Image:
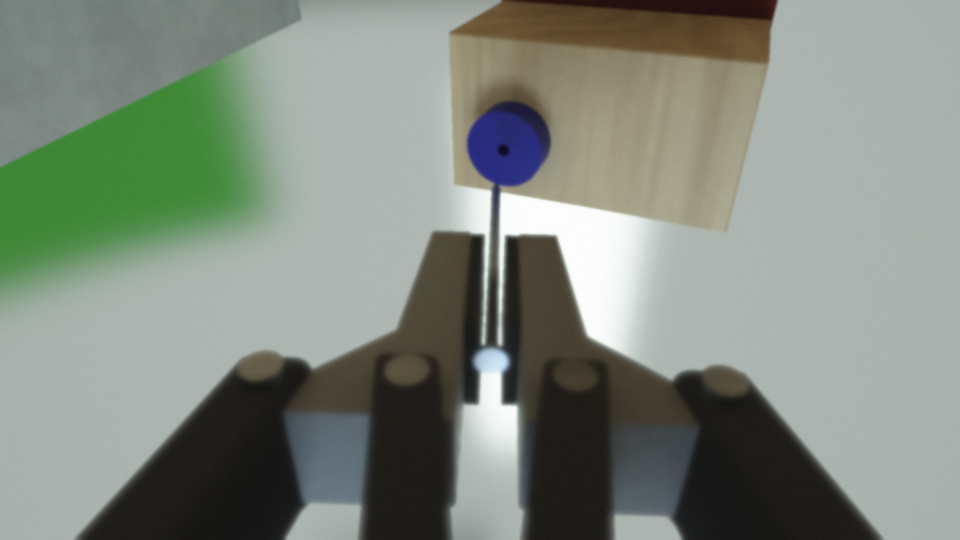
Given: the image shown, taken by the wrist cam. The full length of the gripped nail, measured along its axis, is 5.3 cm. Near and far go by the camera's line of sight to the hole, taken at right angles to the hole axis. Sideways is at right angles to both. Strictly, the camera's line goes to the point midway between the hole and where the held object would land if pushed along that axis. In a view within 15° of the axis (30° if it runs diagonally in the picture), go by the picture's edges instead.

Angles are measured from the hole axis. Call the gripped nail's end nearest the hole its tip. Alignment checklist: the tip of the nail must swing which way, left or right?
right
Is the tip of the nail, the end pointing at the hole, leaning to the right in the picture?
No
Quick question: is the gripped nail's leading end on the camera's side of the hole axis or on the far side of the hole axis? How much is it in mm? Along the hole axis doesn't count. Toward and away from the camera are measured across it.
far side, 2.4 mm
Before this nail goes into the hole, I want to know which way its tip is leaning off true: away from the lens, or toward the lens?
Away from the lens
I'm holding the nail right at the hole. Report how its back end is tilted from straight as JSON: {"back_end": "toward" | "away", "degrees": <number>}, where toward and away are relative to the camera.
{"back_end": "toward", "degrees": 13}
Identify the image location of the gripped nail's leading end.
[496, 183]
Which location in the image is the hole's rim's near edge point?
[507, 146]
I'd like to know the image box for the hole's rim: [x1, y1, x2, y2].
[497, 144, 509, 156]
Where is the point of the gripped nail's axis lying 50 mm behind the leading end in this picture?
[491, 348]
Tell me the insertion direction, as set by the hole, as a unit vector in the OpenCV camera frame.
[0.37, -0.52, 0.77]
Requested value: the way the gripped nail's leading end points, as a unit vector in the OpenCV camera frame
[0.04, -0.54, 0.84]
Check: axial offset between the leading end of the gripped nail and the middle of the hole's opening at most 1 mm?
no
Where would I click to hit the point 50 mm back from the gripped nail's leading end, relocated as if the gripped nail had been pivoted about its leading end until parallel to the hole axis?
[368, 339]
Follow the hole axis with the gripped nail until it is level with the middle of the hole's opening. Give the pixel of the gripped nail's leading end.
[508, 168]
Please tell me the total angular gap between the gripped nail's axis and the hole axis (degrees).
20°
